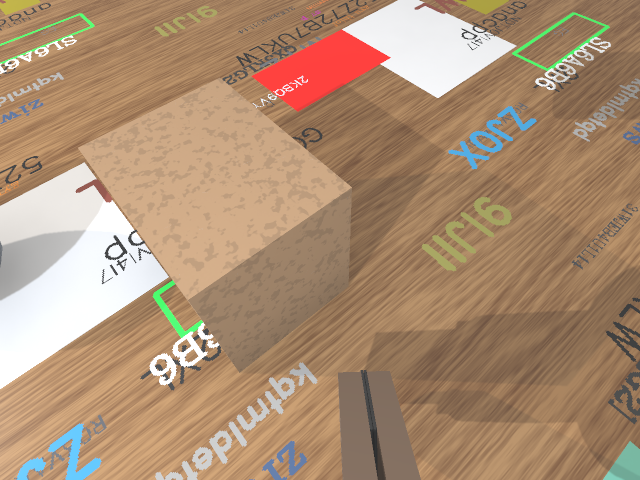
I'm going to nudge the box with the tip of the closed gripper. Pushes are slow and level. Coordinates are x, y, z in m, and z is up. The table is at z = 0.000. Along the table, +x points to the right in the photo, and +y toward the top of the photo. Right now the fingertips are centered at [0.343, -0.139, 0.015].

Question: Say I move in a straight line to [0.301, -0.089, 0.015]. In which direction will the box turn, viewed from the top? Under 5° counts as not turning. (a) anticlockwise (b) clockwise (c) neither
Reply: c
